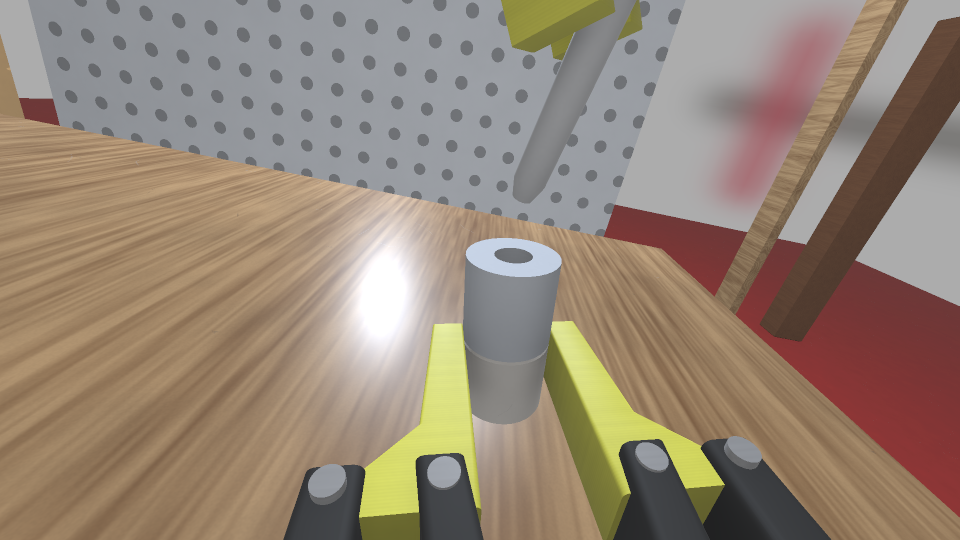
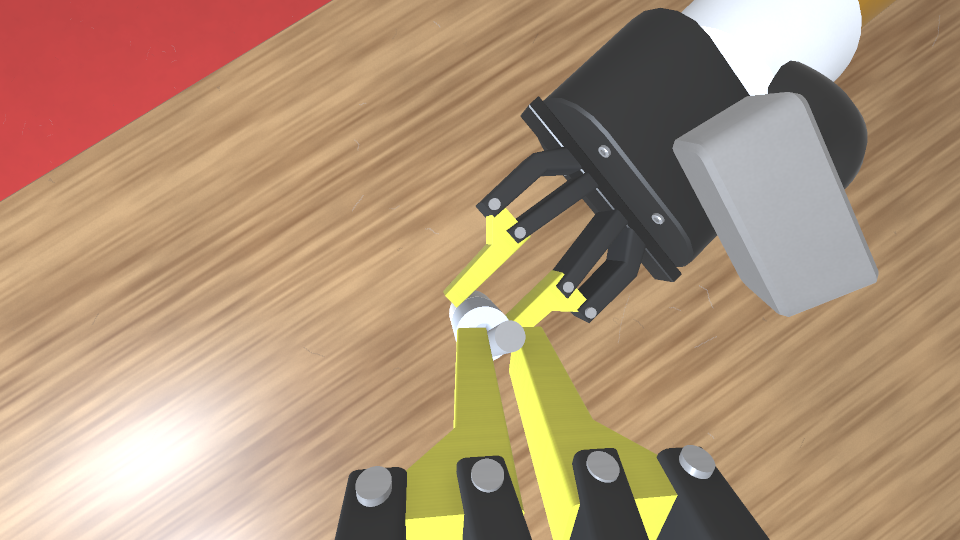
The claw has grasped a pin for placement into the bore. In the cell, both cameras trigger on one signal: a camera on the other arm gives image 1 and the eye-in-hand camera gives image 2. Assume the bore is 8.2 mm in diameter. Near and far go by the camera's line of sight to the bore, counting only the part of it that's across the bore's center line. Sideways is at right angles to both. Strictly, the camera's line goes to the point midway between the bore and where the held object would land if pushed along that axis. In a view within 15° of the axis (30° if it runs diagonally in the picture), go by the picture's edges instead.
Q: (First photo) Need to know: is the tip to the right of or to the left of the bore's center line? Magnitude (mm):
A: Right, 0.6 mm
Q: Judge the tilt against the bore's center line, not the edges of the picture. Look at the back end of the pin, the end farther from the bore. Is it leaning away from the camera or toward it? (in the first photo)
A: Toward it
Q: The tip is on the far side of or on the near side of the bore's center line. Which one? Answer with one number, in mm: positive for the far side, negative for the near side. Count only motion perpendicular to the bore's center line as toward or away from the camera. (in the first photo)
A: 3.9
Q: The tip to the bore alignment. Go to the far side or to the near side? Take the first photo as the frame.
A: Near side
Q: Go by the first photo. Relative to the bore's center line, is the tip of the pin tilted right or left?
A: Left
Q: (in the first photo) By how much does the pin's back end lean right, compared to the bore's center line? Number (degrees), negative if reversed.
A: 17
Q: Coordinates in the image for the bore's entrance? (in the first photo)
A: (513, 255)
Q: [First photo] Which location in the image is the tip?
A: (521, 197)
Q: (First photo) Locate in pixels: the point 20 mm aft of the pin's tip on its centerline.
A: (565, 101)
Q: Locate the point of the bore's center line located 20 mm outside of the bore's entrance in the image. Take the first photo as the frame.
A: (523, 157)
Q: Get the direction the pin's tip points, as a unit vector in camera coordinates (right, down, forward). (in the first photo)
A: [-0.32, 0.73, 0.60]
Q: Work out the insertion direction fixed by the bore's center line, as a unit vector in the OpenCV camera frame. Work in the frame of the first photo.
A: [-0.06, 0.90, 0.43]
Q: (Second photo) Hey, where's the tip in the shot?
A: (478, 349)
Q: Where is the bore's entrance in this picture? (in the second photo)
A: (484, 334)
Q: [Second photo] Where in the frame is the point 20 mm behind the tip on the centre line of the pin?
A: (489, 344)
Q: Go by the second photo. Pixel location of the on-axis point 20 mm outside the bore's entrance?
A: (494, 352)
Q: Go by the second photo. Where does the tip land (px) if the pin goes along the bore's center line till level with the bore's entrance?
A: (473, 339)
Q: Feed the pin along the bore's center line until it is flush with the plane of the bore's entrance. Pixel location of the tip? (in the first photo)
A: (516, 248)
